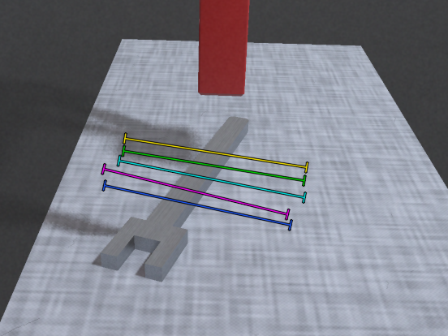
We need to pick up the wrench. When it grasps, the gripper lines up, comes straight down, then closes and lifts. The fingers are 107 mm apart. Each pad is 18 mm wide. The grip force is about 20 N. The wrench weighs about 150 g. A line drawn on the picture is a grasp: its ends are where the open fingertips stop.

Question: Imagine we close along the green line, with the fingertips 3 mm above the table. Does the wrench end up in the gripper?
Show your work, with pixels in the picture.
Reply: Open fingertips: (123, 150) and (304, 180)
Way in: clear.
The fingers overlap it by 5 mm from their tips.
Width at the pads: 13 mm
Once gripped, the pads press on it head-on.
Weight: about 150 g
Center of mass: (190, 187), 29 mm horizontally from the middle of where it's gripped
The pads can hold that.
Answer: Yes.
